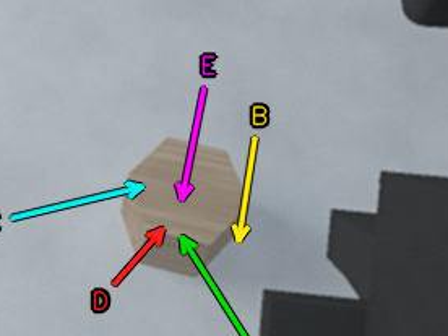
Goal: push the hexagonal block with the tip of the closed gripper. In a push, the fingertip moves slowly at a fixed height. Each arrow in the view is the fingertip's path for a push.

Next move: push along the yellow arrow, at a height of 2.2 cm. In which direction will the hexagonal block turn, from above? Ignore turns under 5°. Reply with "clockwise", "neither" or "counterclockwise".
clockwise

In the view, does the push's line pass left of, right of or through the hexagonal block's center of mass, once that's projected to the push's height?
Right of it

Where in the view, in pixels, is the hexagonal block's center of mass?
(181, 207)
